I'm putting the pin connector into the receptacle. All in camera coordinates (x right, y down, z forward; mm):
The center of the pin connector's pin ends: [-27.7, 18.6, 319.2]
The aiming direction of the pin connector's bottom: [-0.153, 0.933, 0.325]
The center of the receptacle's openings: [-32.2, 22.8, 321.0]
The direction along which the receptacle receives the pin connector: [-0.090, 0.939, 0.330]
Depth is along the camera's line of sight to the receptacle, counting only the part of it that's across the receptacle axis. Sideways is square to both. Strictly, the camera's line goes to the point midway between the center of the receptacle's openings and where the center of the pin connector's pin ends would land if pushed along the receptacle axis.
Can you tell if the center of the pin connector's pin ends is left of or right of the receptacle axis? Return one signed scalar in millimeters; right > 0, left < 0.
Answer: +4.0

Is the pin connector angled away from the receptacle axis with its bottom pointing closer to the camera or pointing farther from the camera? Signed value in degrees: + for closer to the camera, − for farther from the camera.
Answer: 0

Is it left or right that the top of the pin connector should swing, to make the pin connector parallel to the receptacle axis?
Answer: left

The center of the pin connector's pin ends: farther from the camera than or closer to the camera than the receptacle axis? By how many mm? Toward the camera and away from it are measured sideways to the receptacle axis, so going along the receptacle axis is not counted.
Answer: 0.5 mm closer
